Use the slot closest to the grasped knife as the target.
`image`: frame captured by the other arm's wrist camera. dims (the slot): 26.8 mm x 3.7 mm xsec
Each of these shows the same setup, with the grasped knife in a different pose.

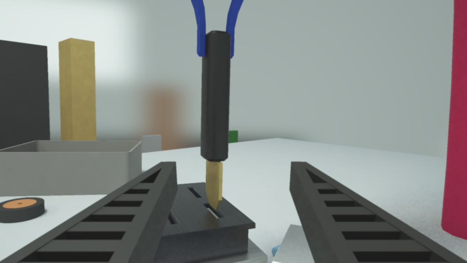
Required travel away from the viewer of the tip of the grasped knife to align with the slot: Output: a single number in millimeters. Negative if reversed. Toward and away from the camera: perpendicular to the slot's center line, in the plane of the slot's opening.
0.0

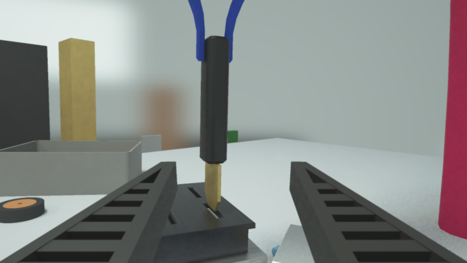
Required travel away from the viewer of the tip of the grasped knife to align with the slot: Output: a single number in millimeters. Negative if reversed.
-3.8

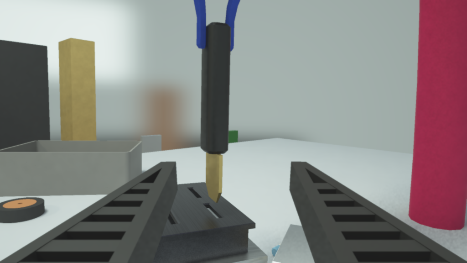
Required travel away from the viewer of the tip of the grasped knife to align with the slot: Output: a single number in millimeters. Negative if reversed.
0.0

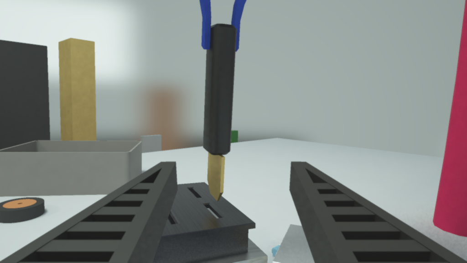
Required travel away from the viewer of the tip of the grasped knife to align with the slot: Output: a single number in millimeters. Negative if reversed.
-5.9

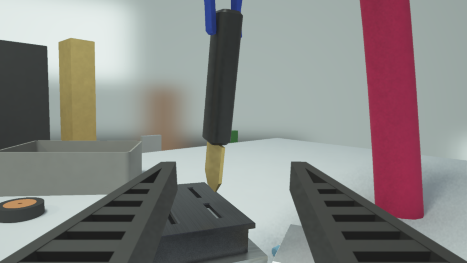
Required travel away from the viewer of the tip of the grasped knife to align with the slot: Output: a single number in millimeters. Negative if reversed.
-2.8

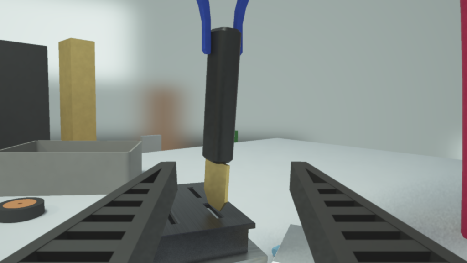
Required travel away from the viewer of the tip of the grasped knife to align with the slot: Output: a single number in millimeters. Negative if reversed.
+2.6

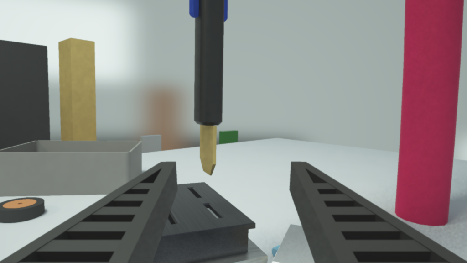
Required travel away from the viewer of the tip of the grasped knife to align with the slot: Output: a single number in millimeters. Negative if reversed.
+1.4
